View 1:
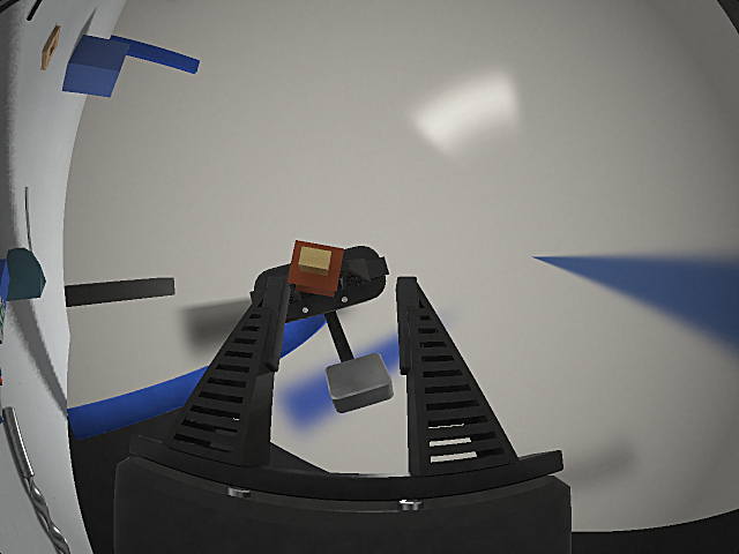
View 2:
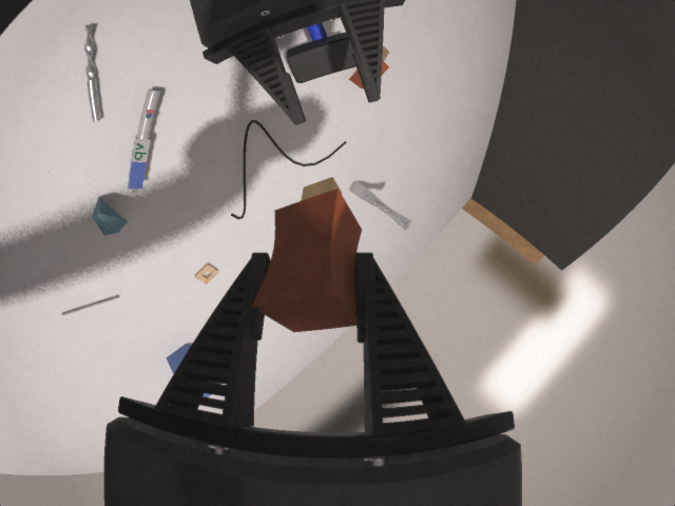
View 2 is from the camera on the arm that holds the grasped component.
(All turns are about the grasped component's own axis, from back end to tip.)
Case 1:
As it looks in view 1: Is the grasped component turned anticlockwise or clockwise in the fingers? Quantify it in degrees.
clockwise, 24.6°
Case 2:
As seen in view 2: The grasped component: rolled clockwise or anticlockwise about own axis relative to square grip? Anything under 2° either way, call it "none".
anticlockwise
